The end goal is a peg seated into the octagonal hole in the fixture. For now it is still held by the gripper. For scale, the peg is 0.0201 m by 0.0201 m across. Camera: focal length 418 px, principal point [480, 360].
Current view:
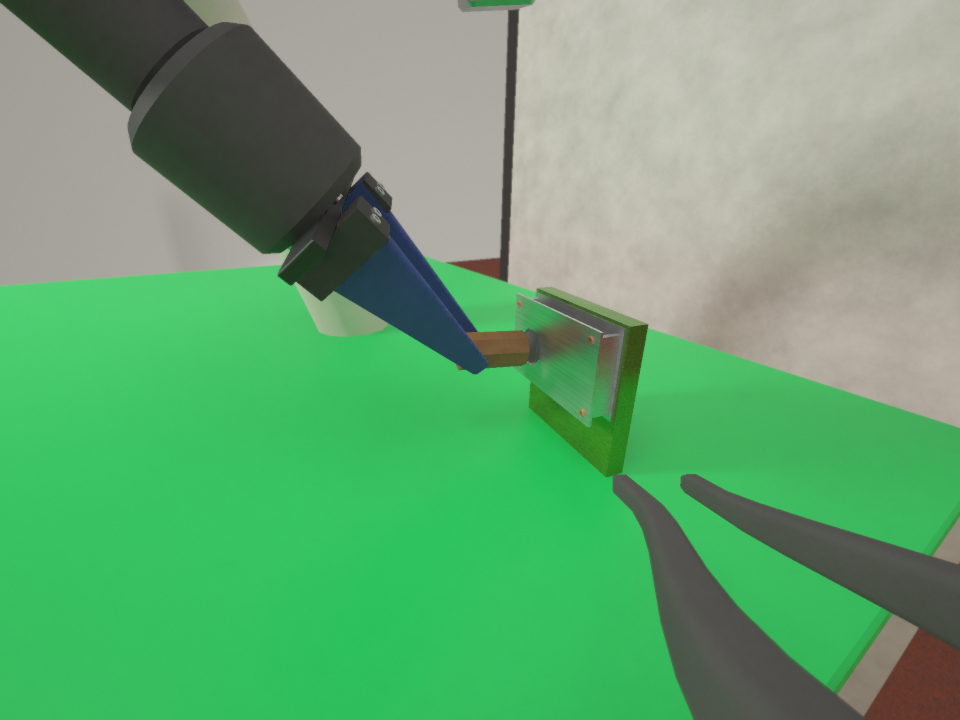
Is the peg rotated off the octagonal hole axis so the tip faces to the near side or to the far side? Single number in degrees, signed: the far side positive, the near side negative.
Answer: -4.1

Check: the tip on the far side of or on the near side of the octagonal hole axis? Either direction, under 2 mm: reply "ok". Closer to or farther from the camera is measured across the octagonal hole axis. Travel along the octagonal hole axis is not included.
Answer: ok

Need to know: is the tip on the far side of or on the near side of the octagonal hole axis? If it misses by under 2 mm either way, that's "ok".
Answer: ok

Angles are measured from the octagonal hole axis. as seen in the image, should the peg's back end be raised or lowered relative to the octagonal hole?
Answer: it should be lowered.

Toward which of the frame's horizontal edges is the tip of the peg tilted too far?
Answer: Toward the bottom edge
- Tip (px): [522, 348]
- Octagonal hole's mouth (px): [530, 346]
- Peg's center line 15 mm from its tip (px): [499, 349]
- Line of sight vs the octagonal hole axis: 60.9°
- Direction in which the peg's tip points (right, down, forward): [0.95, -0.06, 0.31]
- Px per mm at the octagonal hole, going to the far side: 0.8
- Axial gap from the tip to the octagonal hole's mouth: 5 mm
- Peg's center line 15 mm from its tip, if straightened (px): [500, 351]
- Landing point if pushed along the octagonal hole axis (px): [530, 347]
